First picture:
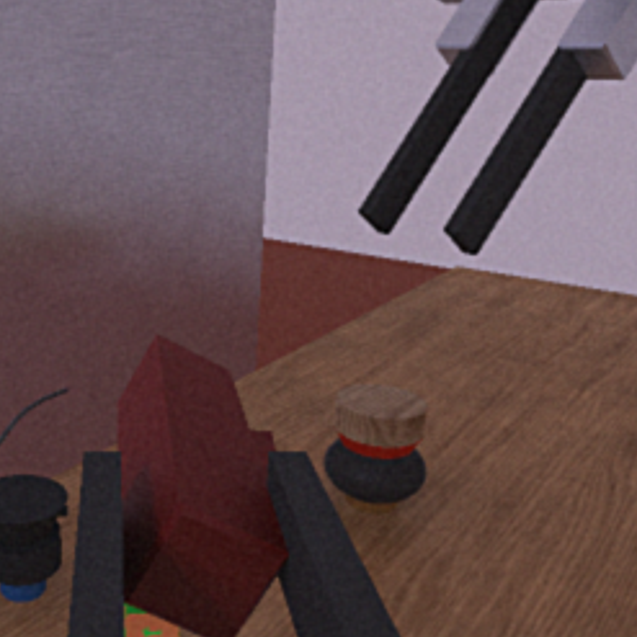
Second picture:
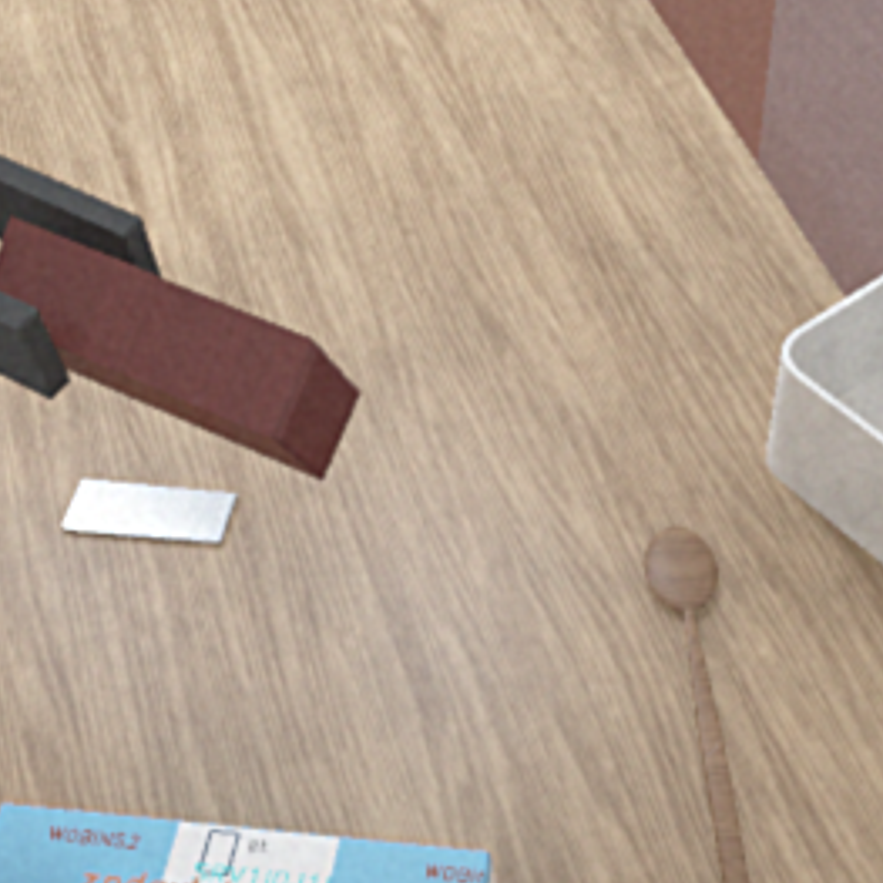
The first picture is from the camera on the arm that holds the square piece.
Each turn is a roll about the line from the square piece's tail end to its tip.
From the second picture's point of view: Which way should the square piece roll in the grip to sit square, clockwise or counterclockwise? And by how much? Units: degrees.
clockwise, 28 degrees
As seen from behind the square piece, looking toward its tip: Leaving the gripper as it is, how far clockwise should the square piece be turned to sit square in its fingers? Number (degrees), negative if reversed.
-28
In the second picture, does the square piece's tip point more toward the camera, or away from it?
toward
